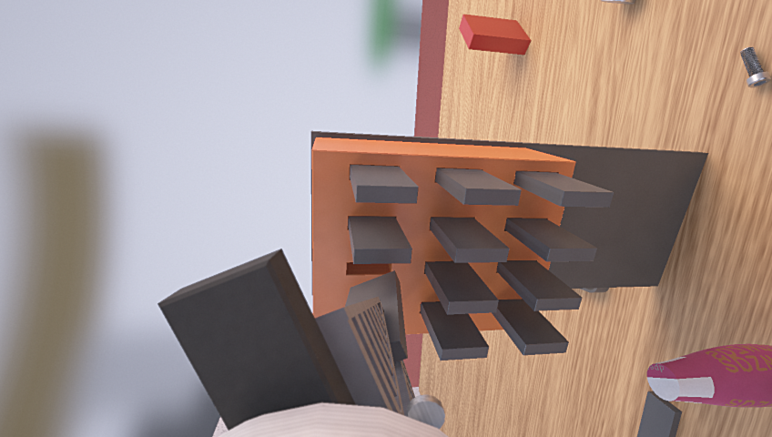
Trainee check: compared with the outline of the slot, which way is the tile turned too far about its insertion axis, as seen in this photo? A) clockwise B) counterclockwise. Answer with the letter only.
B
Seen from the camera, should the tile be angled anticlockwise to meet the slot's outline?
No
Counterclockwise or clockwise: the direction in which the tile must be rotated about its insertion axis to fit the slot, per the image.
clockwise
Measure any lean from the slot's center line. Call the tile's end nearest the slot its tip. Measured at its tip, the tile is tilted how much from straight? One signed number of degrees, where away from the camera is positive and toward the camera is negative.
+11°
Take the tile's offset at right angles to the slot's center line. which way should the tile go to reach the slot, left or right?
left
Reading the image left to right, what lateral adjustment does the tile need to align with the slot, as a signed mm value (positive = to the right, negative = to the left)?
-1 mm
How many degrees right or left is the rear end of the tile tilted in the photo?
7° left.
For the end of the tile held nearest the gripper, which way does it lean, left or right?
left
